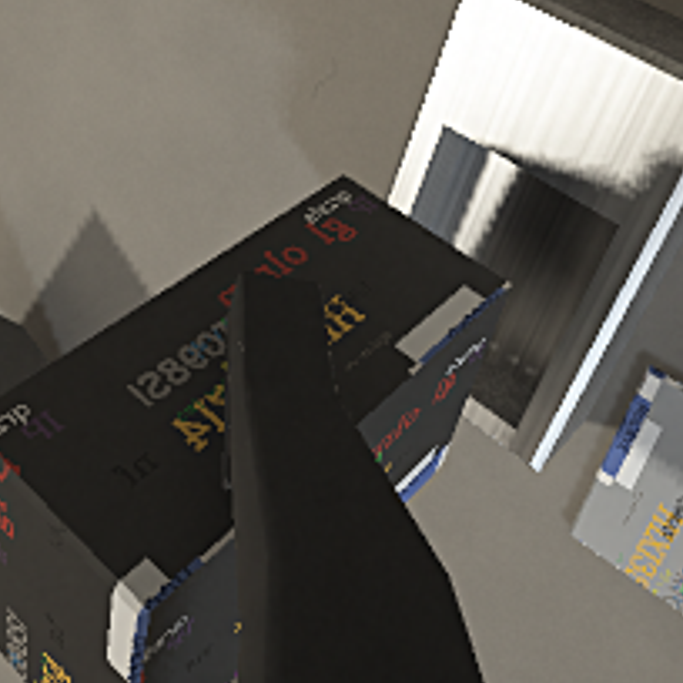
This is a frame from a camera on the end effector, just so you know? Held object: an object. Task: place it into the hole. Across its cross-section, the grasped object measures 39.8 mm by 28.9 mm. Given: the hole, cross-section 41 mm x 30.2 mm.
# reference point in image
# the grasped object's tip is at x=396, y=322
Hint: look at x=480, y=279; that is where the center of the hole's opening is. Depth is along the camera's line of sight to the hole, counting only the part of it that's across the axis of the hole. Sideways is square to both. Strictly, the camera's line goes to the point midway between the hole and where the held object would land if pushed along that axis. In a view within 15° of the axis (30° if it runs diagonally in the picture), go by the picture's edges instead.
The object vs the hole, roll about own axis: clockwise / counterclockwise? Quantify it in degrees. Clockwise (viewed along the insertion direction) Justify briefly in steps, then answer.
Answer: Across its tip, its midline runs from x=326, y=272 to x=472, y=376
Matched to the hole, that would run from x=326, y=272 to x=472, y=376
So it's rolled about 0°
=> 0°

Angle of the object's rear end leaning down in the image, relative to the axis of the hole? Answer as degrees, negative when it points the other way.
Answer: +3

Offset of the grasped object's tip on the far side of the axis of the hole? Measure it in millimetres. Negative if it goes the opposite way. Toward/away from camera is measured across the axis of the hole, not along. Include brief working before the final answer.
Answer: Tip at x=396, y=322, hole at x=480, y=279
Gap along the axis ≈ 15.8 mm
Pushed straight in, it lands at x=449, y=284
Its miss has a component of 28.6 px farther from the camera
Scale that way ≈ 5.03 px/mm
Offset = 28.6 / 5.03 = 5.7 mm
=> +5.7

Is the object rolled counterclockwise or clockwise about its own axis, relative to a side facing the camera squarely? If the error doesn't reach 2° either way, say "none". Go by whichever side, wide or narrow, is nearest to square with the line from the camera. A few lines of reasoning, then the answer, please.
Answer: Across its tip, its midline runs from x=326, y=272 to x=472, y=376
Square to the camera, that would run from x=337, y=251 to x=457, y=395
So it's rolled about 22° counterclockwise
=> Counterclockwise

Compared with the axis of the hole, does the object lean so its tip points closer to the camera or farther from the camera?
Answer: Closer

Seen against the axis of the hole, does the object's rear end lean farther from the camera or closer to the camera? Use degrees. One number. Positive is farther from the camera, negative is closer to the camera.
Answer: +8

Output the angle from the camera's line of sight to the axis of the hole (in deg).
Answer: 36

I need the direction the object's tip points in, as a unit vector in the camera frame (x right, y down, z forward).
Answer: [0.68, -0.37, 0.64]

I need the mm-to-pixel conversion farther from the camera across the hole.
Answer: 5.2

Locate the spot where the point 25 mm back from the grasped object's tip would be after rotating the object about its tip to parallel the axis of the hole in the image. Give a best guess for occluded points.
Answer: x=296, y=393
